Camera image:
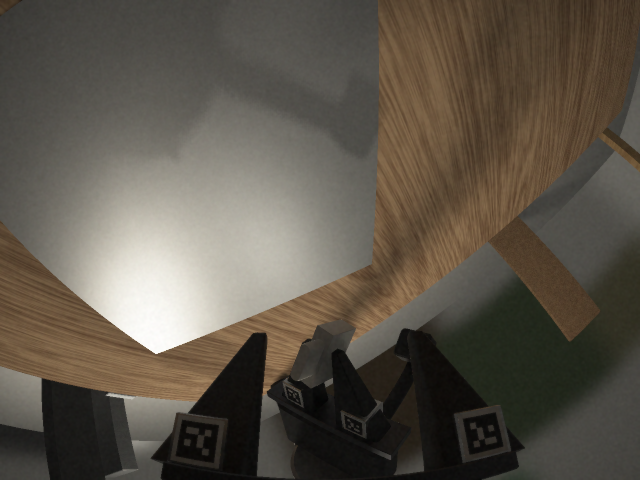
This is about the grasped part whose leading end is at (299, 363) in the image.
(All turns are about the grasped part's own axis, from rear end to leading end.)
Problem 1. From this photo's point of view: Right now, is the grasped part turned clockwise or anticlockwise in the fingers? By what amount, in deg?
Clockwise, 16 degrees
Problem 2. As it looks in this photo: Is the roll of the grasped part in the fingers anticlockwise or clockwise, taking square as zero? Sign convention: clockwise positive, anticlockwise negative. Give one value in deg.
+16
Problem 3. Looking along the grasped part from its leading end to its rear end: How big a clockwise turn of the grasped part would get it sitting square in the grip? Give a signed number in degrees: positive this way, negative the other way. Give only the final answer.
-16
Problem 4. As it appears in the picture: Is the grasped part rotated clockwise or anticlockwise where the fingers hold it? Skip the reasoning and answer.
Clockwise
